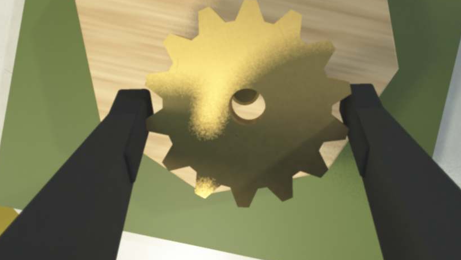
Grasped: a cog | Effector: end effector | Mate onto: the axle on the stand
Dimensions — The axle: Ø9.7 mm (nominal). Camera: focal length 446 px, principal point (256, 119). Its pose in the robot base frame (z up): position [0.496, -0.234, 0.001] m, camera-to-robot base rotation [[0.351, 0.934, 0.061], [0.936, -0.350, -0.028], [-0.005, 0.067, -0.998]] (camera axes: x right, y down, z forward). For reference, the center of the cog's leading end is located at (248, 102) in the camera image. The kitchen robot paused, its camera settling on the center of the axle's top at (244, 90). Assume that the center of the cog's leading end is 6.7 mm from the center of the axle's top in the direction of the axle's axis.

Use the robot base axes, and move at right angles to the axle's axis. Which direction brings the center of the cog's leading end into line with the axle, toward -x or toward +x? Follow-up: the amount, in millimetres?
4 mm -x

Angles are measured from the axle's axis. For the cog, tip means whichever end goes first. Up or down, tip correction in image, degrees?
Down 4.2°

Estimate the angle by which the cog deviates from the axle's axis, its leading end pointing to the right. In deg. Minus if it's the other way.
1.6

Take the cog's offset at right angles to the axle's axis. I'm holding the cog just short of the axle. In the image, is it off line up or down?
down

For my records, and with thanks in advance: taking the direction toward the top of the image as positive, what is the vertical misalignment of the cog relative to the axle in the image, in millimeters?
-4 mm

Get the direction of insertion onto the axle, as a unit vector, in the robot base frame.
[0.00, 0.00, -1.00]

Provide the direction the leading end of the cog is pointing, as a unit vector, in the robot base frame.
[-0.06, 0.05, -1.00]
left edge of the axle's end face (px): (232, 90)
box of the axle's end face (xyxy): [232, 77, 257, 102]
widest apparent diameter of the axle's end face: 25 px
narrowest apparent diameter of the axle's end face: 25 px
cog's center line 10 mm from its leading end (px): (247, 106)
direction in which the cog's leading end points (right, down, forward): [0.03, -0.14, 0.99]
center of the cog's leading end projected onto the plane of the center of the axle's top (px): (249, 102)
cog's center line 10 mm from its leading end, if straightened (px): (248, 103)
